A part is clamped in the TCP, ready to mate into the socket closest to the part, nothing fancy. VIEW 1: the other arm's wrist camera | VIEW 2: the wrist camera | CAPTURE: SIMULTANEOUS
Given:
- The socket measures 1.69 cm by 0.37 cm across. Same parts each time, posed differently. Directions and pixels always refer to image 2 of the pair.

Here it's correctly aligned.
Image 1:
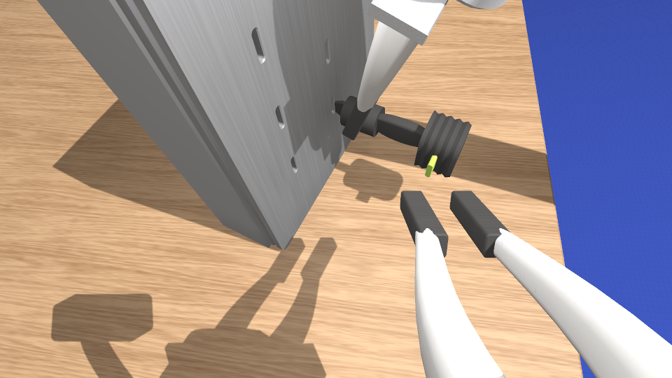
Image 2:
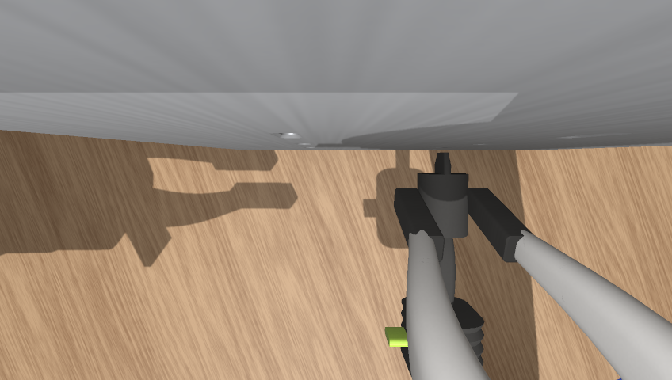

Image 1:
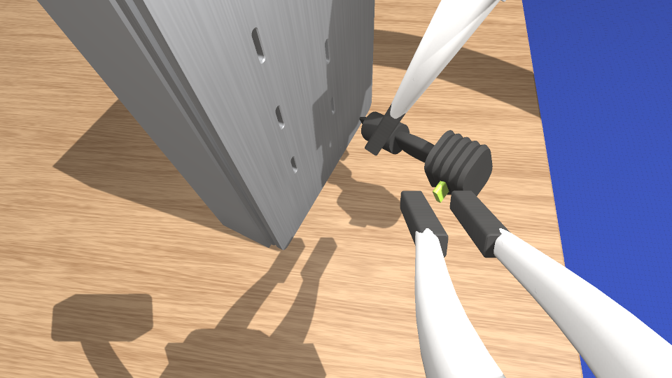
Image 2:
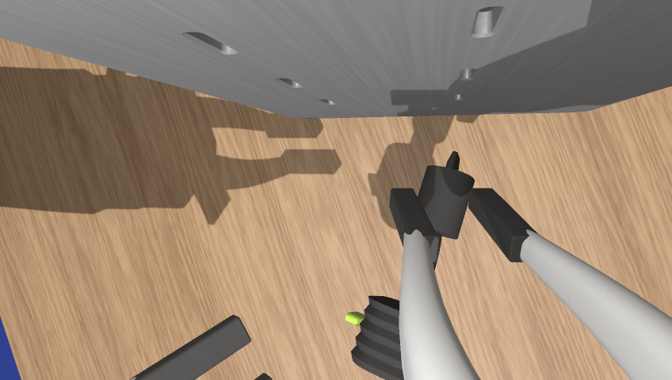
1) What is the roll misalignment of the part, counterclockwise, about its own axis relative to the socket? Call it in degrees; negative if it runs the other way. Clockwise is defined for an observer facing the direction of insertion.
11

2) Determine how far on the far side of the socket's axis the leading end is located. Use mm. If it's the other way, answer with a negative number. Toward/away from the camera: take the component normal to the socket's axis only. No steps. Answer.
5.9

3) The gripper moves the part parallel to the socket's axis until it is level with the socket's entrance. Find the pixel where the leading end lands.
[457, 99]

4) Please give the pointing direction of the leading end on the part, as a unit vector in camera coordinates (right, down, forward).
[0.32, -0.94, 0.12]

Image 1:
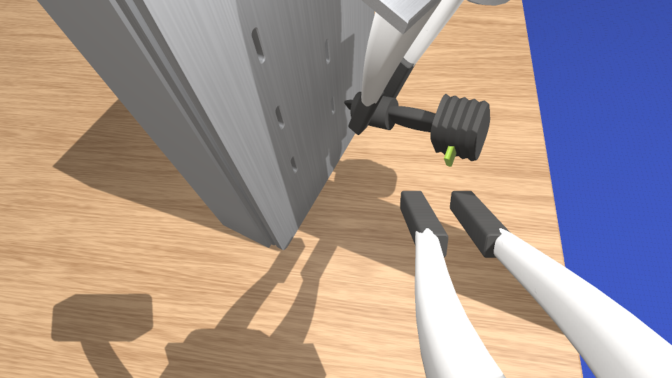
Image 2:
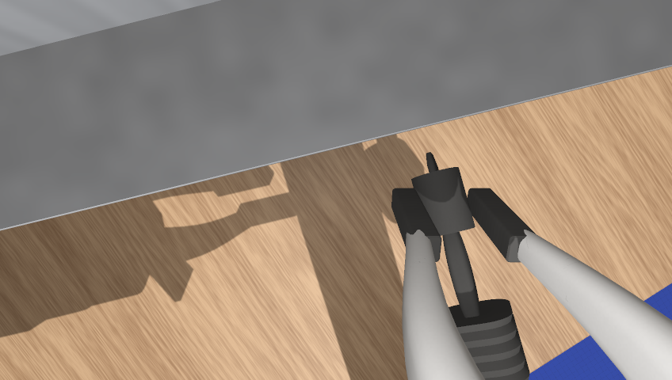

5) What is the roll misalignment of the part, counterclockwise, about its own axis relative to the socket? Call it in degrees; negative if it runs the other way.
18

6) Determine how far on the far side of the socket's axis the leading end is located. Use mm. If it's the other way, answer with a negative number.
-6.3

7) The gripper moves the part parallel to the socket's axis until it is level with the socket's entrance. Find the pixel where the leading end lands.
[423, 127]

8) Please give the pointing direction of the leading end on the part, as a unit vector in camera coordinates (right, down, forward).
[-0.23, -0.96, 0.13]

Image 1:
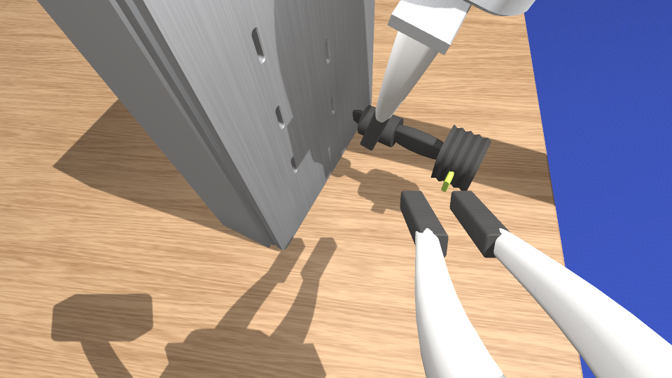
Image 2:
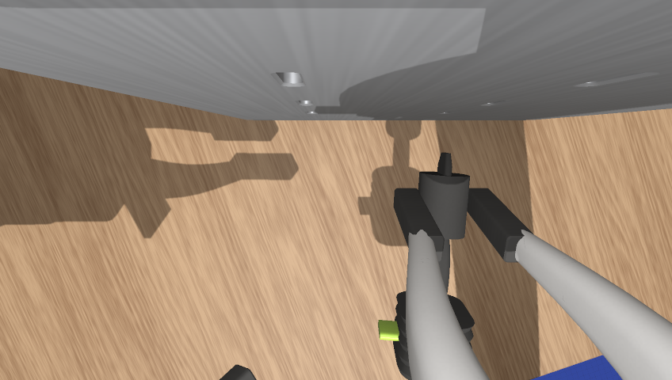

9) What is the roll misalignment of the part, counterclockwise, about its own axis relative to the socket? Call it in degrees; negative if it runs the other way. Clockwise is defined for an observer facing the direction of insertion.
4

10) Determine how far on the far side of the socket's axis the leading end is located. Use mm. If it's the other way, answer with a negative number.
2.5

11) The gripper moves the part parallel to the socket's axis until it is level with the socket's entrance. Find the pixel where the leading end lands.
[447, 113]

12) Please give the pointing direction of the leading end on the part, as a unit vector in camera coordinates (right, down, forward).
[0.05, -0.99, -0.11]

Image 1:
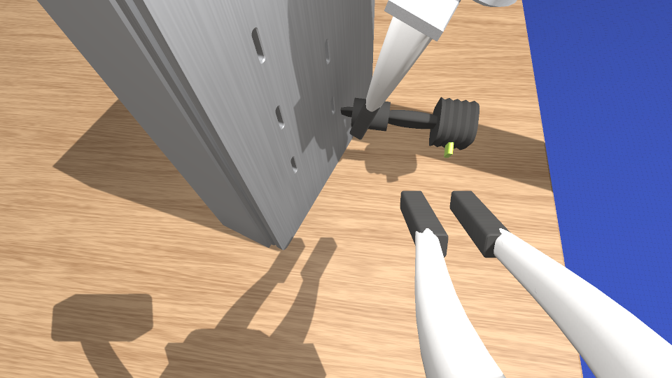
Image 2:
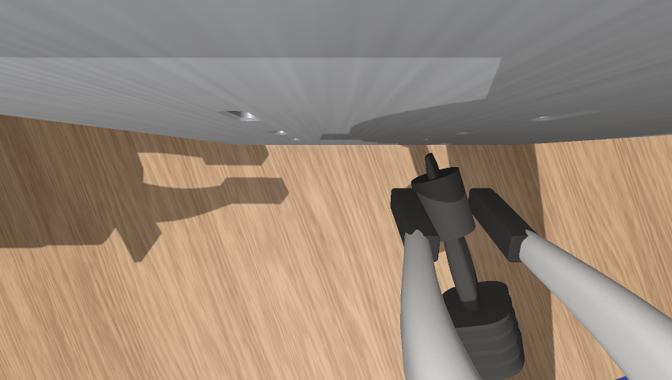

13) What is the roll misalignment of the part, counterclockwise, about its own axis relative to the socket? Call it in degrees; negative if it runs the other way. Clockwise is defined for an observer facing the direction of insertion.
21

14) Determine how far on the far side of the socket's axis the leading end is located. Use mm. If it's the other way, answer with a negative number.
2.8

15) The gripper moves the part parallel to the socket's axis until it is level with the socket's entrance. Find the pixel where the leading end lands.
[428, 139]

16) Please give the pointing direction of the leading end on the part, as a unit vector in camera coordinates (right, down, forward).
[-0.31, -0.94, -0.11]

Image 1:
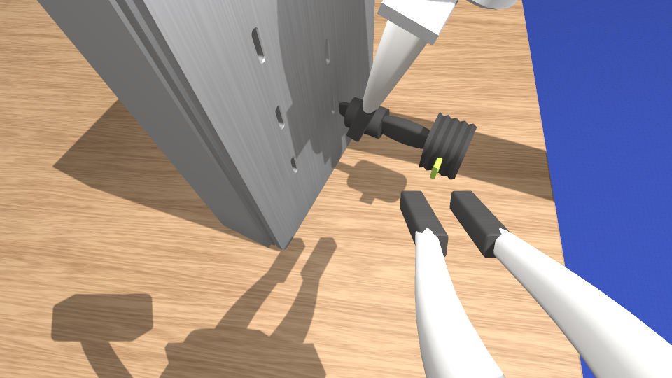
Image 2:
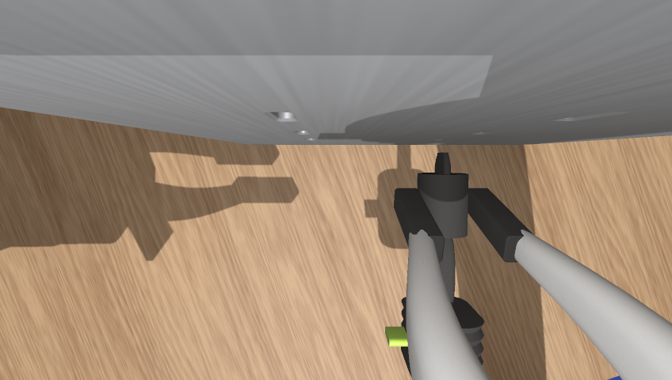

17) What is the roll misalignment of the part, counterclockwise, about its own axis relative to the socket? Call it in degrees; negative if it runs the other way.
0

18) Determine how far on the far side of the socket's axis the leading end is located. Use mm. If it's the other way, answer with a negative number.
0.0

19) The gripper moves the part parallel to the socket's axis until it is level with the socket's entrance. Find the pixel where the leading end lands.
[442, 139]

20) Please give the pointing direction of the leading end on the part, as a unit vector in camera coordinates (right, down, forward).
[0.00, -1.00, -0.07]
